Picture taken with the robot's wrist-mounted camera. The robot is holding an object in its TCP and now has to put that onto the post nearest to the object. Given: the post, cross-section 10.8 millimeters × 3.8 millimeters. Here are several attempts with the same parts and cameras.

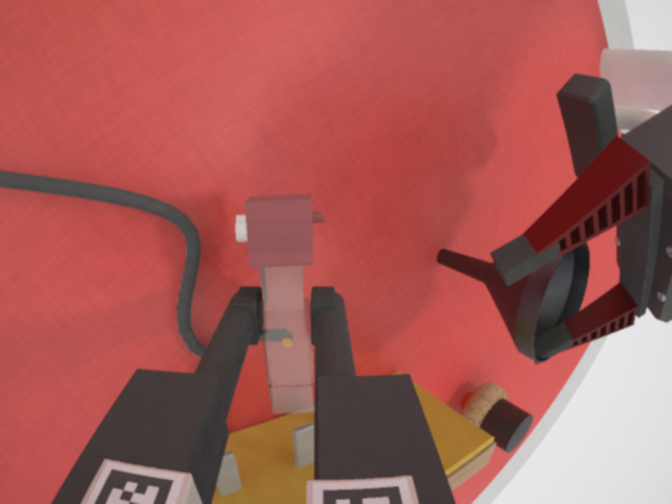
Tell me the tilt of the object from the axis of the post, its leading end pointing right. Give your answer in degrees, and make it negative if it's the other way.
1
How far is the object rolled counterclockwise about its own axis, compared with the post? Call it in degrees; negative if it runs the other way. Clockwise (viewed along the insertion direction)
-27
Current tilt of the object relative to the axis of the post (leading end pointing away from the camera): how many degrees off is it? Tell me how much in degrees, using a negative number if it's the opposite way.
-1
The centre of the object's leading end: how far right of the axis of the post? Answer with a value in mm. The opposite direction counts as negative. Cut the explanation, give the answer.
-4.1
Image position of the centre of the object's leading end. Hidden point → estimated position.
[293, 405]
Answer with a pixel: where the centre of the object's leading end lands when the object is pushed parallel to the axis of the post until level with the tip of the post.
[294, 424]

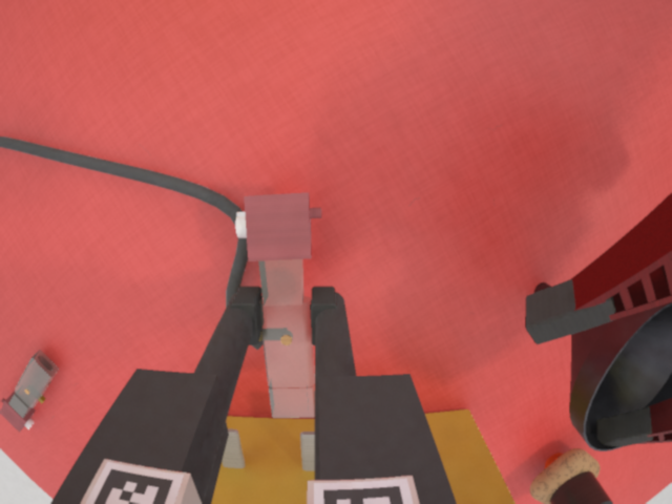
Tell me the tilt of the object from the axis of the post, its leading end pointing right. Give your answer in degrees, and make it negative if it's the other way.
2
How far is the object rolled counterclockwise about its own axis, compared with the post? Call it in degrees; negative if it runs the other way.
0
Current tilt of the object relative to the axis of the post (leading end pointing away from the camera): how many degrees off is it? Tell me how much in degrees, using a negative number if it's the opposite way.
-8
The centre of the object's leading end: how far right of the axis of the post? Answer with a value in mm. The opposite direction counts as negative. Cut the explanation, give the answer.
-7.2
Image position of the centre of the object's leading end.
[294, 411]
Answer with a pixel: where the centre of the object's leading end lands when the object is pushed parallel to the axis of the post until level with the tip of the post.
[295, 433]
